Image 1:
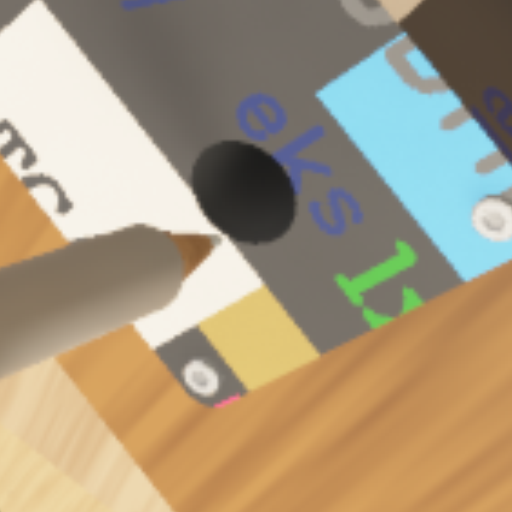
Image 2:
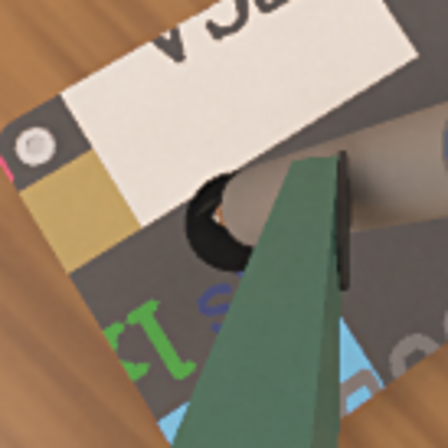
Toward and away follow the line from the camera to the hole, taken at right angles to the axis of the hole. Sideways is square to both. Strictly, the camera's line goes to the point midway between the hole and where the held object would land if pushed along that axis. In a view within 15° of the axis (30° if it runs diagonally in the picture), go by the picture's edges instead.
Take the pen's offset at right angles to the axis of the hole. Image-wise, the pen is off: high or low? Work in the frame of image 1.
Low
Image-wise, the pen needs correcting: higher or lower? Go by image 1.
Higher
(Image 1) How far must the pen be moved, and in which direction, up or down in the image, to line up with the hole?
2.3 mm up
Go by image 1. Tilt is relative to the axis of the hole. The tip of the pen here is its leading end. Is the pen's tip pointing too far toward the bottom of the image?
Yes
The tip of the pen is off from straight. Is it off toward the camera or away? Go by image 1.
away
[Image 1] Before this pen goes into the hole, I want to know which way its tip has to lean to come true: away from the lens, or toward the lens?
Toward the lens
